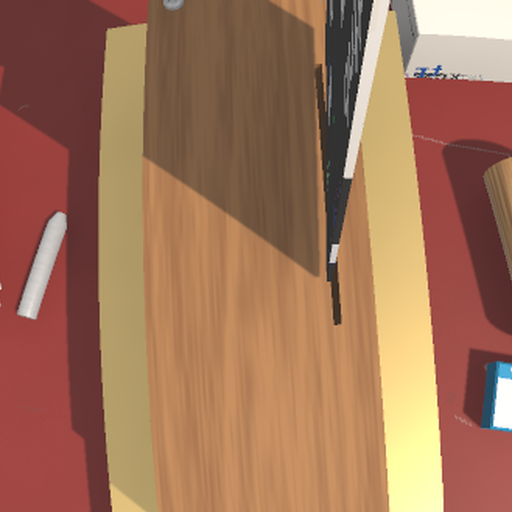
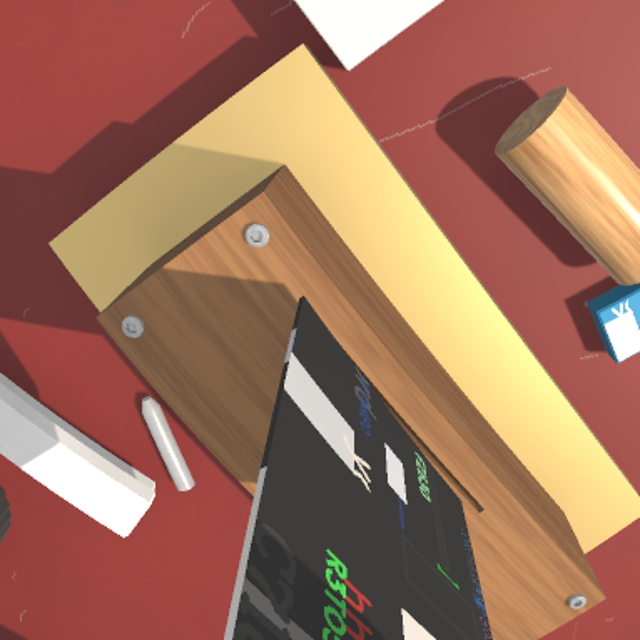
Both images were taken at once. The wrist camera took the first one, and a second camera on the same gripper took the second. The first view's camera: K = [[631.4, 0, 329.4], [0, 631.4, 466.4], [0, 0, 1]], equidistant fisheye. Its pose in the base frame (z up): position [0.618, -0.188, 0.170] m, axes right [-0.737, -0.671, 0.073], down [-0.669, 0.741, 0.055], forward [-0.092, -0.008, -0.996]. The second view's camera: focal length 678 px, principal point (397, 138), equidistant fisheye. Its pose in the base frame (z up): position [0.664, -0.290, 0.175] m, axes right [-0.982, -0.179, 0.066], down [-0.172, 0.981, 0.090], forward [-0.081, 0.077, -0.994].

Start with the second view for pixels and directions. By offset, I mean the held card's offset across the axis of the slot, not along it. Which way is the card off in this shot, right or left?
It's off to the left.
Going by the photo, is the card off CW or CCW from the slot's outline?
It's off 4° CW.
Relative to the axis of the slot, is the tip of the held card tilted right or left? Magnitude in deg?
1° right
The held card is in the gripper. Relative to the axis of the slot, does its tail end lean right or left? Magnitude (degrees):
1° left
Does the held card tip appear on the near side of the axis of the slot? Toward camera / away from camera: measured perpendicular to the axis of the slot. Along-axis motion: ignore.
Yes
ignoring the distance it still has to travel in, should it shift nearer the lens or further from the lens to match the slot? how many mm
further from the lens, 6.3 mm
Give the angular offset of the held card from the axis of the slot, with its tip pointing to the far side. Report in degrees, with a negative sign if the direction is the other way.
-3
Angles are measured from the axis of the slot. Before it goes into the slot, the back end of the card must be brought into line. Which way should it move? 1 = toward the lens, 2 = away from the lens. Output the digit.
1
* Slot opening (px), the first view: (327, 183)
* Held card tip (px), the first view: (328, 142)
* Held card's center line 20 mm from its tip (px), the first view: (332, 91)
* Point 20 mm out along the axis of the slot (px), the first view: (336, 136)
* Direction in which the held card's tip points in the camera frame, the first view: [-0.04, -0.09, 1.00]
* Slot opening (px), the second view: (405, 426)
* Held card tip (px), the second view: (386, 409)
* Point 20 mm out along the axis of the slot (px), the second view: (414, 483)
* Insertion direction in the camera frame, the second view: [-0.07, -0.09, 0.99]
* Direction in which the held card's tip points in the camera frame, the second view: [-0.05, -0.14, 0.99]
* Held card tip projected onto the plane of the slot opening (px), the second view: (385, 400)
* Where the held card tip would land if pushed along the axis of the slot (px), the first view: (326, 150)
